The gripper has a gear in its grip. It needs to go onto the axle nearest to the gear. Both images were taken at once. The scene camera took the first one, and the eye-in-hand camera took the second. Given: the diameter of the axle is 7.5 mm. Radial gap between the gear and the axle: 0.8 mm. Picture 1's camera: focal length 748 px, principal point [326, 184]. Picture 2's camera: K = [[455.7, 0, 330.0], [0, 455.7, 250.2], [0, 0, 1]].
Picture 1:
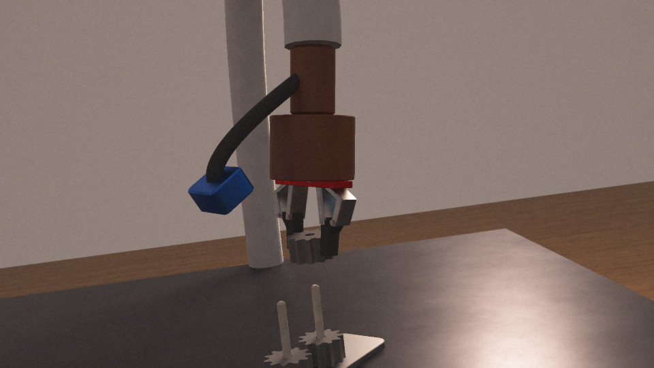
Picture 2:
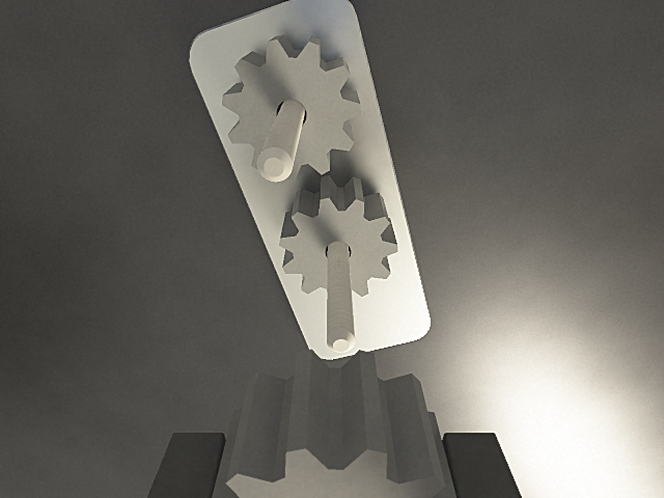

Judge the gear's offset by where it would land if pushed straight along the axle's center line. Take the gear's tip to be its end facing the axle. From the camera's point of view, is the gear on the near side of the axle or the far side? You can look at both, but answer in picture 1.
The near side.

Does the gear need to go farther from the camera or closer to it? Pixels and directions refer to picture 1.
Farther from the camera, by 1.8 mm.
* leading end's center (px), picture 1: [312, 258]
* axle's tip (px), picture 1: [314, 285]
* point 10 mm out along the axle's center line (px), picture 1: [313, 274]
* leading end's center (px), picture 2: [333, 426]
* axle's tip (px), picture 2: [341, 345]
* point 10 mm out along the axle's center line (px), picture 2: [342, 373]
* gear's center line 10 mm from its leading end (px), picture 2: [334, 469]
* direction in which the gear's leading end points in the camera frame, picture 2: [0.00, -0.46, 0.89]
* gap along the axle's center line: 25.4 mm
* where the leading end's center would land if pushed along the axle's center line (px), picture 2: [333, 345]
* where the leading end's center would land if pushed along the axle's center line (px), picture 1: [315, 285]

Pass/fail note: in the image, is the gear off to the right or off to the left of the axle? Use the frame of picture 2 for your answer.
Off to the left
